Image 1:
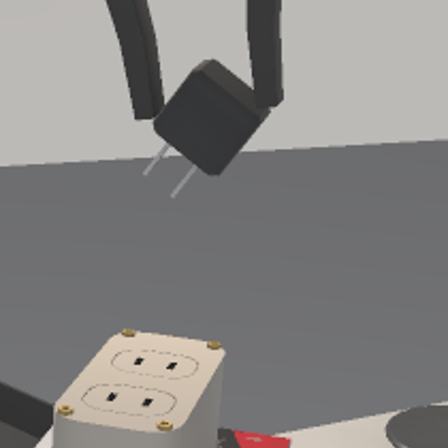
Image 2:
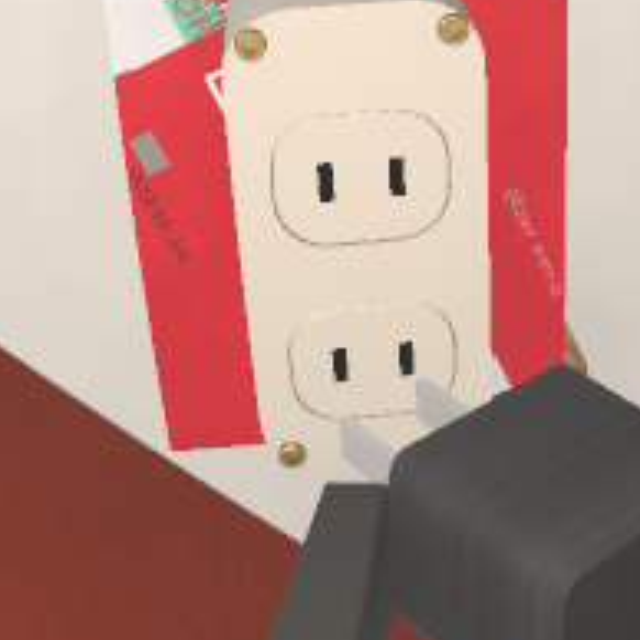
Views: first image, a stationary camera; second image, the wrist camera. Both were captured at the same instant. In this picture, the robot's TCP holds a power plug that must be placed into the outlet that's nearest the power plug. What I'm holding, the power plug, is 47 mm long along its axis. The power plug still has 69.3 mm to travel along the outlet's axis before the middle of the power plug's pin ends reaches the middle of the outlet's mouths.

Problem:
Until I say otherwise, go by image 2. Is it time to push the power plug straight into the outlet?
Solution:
Not yet. Swing the power plug's back end 32.4° left and 6.4° toward the camera, pivoting on its tip. Shift the power plug 3 mm right and 2 mm toward the camera. Then slide it straight in.
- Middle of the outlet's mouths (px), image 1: (155, 363)
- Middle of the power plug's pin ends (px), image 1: (159, 184)
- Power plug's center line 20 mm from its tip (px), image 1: (191, 143)
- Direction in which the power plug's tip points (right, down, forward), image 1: [-0.59, 0.73, 0.34]
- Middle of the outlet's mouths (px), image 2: (361, 179)
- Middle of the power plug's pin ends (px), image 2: (382, 416)
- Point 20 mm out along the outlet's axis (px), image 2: (371, 230)
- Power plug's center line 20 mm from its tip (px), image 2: (484, 490)
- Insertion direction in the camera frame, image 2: [-0.15, -0.40, 0.90]
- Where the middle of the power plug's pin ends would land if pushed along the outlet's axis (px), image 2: (345, 191)
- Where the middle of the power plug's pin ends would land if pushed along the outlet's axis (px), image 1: (146, 364)
